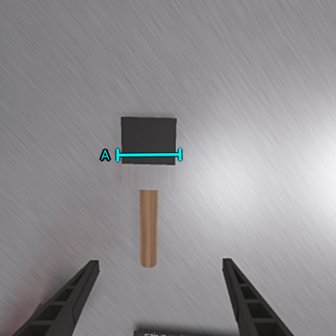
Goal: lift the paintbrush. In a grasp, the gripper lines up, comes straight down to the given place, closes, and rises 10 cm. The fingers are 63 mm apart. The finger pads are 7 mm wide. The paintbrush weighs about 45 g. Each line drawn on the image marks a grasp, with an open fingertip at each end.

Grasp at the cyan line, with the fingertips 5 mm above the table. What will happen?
It's held firmly, and lifts cleanly.
